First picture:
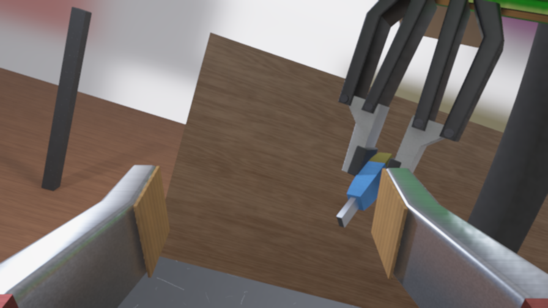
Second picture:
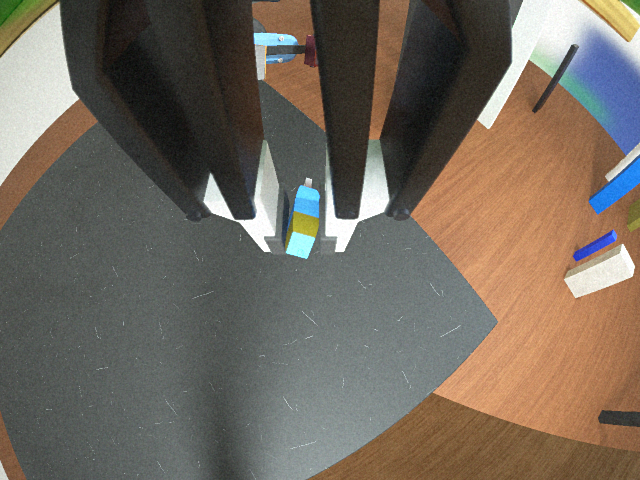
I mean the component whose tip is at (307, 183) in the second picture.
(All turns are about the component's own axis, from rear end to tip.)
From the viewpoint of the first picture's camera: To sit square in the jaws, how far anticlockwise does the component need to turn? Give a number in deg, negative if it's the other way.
-19
